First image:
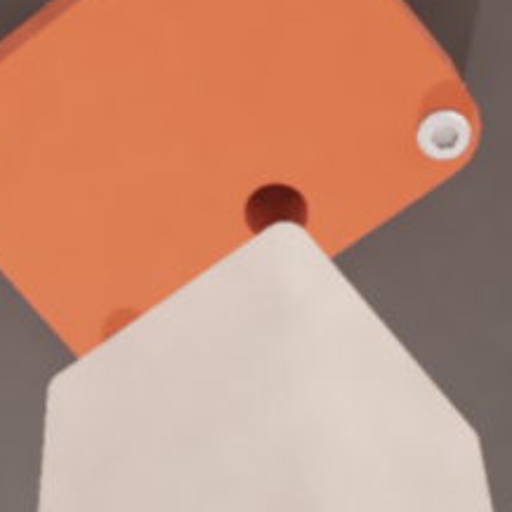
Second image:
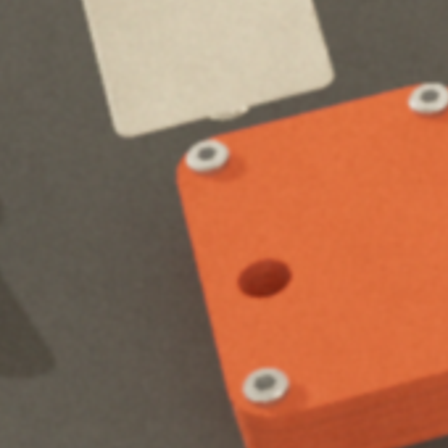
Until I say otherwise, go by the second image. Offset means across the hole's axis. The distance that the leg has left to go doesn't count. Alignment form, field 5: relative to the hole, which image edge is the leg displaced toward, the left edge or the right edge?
Right edge

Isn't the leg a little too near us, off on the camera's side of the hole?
No
